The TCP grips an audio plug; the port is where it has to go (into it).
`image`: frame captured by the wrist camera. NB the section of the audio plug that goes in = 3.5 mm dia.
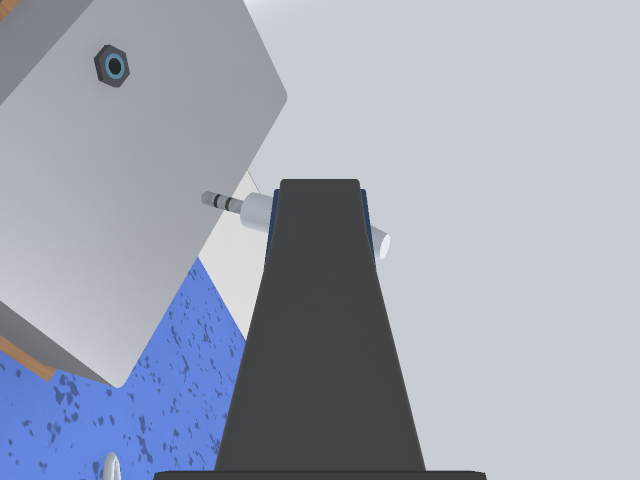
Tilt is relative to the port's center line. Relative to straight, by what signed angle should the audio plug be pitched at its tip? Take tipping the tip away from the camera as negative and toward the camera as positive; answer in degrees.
-4°
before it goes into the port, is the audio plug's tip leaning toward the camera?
yes
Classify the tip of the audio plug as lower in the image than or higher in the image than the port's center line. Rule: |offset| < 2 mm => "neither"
lower
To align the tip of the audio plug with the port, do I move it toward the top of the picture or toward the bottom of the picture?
up
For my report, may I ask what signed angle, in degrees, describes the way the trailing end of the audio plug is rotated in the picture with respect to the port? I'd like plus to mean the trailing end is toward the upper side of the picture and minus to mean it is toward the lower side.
-8°
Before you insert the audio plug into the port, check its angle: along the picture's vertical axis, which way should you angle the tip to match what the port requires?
Down
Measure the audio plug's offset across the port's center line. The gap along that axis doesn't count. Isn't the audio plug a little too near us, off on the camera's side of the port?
No
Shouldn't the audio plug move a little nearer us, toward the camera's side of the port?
Yes
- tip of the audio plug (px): [204, 197]
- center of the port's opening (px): [114, 66]
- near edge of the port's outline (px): [108, 65]
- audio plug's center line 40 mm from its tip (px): [345, 235]
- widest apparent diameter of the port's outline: 17 px
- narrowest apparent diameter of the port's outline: 12 px
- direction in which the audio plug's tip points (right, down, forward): [-0.88, -0.25, 0.40]
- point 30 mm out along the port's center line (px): [217, 63]
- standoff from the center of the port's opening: 11.7 mm
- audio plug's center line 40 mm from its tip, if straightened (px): [343, 211]
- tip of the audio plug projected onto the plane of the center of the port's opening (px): [169, 193]
